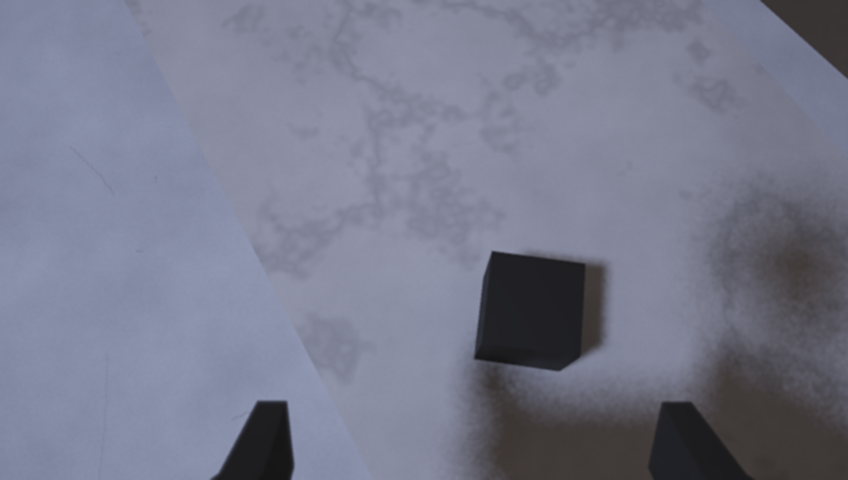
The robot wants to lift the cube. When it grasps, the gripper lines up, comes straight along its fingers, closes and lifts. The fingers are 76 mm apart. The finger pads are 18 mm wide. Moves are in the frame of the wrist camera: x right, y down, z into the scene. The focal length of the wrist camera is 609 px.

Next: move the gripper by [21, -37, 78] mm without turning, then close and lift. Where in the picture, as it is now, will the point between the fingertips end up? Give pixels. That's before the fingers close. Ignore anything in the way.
[518, 250]

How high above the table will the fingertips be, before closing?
42 mm

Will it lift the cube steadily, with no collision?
No

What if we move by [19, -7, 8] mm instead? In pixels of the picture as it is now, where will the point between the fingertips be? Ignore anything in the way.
[555, 394]
